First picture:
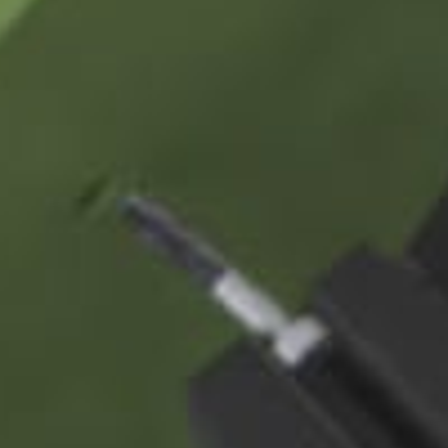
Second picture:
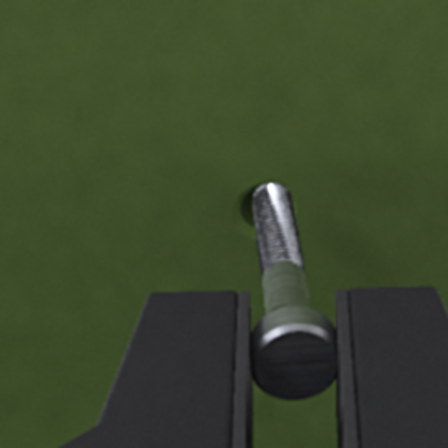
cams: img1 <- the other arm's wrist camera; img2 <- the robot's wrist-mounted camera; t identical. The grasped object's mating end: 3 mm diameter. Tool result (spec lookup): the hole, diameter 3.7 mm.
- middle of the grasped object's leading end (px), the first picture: [131, 202]
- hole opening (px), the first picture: [97, 196]
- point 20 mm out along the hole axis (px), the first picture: [274, 349]
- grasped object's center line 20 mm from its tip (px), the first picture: [312, 360]
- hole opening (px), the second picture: [264, 212]
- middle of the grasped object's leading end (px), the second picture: [272, 199]
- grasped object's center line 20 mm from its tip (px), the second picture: [296, 365]
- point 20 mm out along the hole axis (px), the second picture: [288, 370]
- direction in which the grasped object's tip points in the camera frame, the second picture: [-0.10, -0.37, 0.92]
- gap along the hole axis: 4.0 mm
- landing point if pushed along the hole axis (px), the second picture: [267, 173]
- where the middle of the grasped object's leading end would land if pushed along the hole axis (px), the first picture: [96, 172]
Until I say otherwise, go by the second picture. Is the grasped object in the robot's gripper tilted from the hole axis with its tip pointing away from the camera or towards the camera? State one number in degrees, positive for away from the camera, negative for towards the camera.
0
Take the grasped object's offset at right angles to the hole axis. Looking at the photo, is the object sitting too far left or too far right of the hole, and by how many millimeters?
Too far right, 0.7 mm
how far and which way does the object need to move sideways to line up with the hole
0.7 mm left
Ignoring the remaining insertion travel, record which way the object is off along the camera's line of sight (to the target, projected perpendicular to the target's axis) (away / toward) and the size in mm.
Toward, 3.3 mm
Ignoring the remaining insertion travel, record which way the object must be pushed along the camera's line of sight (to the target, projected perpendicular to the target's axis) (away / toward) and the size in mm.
Away, 3.3 mm
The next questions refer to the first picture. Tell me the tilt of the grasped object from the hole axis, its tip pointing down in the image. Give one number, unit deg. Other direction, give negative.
0
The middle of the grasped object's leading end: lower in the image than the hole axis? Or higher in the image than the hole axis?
higher
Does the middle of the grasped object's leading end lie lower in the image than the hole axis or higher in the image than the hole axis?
higher
